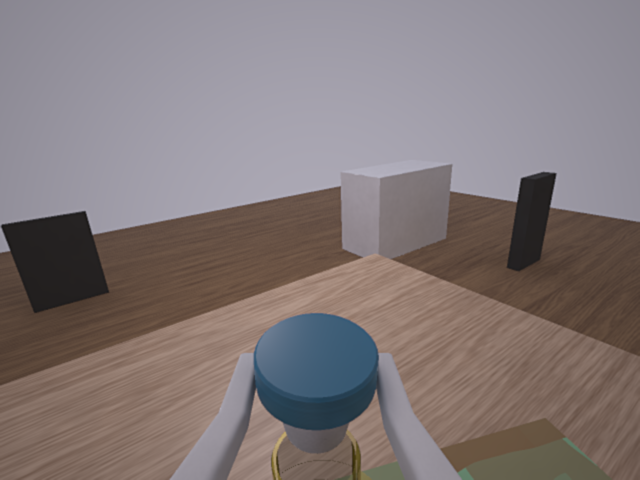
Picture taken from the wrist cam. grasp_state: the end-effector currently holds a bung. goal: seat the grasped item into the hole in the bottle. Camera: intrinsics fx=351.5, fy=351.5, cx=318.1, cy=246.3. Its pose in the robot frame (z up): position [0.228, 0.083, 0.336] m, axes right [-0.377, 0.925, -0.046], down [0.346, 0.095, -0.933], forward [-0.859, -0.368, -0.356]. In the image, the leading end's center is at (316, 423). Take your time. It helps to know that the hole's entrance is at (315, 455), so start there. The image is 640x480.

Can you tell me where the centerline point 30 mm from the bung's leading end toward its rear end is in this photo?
(316, 367)

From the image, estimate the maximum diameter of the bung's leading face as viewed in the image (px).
62 px

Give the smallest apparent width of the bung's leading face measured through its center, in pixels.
55 px

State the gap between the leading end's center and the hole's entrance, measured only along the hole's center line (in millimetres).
11.4 mm

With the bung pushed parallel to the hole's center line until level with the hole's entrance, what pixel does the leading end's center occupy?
(317, 444)

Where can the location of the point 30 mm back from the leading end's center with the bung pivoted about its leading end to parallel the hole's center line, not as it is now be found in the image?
(312, 362)

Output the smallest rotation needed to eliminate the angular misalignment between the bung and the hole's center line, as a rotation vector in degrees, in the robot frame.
[4, -3, 0]

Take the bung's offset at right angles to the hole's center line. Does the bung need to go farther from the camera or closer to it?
Closer to the camera, by 4.5 mm.

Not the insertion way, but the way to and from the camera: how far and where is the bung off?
4.5 mm too far from the camera

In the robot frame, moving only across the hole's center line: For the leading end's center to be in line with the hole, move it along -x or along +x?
+x

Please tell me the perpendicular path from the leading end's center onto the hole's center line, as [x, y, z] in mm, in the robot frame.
[4.4, 1.1, 0.0]

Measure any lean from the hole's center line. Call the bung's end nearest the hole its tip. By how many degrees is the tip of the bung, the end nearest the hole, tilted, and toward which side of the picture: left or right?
3° to the left

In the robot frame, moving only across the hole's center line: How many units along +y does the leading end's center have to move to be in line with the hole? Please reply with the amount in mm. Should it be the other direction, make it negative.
1.1

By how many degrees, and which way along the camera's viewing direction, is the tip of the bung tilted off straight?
5° away from the camera

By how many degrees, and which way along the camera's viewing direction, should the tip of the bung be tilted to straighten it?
5° toward the camera

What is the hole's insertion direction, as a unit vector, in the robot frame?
[0.00, 0.00, -1.00]

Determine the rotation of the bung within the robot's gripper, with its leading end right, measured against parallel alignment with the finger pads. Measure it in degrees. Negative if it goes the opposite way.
0
